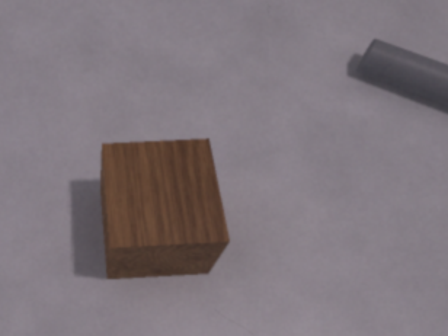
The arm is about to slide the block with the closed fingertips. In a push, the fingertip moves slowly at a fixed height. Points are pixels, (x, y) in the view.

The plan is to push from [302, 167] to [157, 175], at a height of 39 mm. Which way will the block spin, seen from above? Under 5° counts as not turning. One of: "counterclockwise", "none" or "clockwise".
counterclockwise
